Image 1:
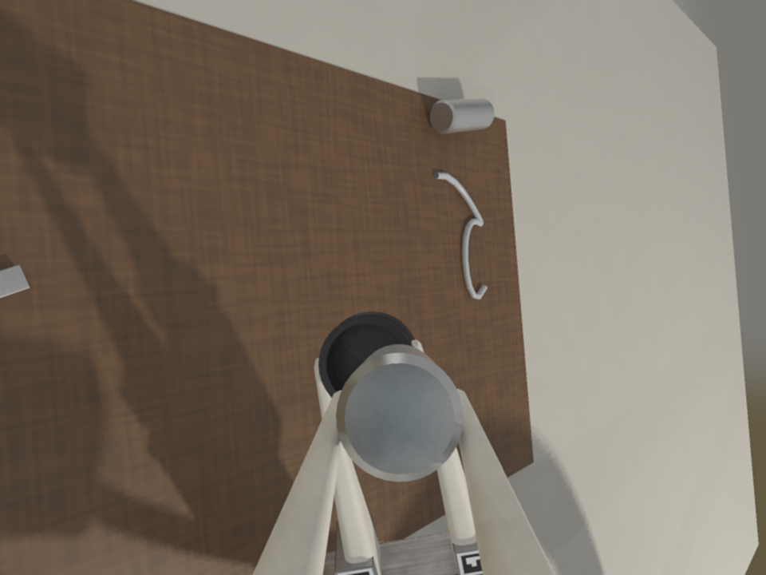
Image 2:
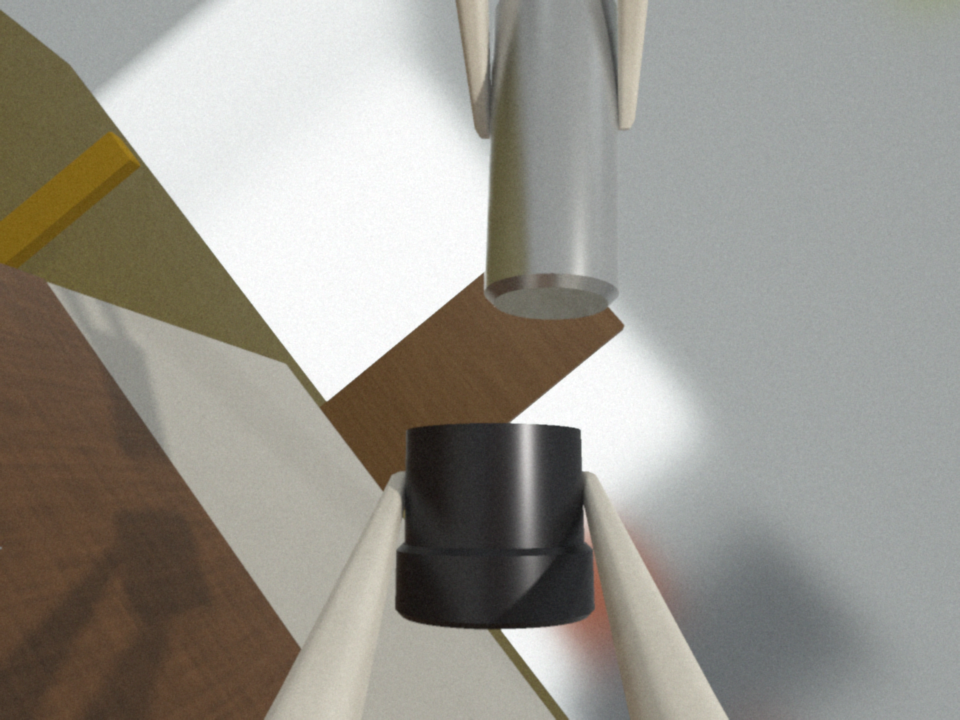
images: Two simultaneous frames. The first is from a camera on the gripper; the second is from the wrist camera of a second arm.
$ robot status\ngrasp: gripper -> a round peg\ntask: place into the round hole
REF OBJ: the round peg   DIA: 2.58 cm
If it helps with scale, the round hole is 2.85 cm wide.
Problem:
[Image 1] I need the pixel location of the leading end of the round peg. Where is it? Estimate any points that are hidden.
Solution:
(398, 386)
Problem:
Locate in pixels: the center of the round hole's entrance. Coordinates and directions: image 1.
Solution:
(366, 364)
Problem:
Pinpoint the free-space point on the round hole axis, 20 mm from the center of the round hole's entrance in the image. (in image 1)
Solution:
(360, 370)
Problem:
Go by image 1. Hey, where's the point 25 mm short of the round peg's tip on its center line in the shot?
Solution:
(399, 395)
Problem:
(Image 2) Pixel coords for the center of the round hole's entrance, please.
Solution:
(493, 431)
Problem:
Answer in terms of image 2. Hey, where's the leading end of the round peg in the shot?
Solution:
(550, 304)
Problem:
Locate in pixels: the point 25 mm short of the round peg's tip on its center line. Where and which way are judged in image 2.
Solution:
(552, 183)
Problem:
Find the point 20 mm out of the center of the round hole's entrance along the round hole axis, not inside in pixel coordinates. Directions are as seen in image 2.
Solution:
(493, 331)
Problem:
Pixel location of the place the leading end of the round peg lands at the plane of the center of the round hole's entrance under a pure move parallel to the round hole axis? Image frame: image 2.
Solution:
(553, 428)
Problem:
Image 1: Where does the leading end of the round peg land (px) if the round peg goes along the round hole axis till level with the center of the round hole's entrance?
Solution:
(400, 377)
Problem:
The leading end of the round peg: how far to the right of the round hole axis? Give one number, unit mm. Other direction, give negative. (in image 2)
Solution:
11.3
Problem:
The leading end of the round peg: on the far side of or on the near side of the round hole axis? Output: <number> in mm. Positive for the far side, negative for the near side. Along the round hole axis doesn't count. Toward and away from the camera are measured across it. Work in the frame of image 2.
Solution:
-6.1
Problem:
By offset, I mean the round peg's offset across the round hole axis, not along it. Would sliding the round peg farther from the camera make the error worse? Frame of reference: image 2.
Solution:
No
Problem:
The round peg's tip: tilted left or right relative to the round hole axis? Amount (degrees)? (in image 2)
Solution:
2° left
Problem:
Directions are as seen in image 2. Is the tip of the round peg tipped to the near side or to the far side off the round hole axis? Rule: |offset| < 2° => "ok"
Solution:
ok
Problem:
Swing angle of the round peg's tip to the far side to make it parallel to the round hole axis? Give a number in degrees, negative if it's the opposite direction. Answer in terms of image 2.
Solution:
1
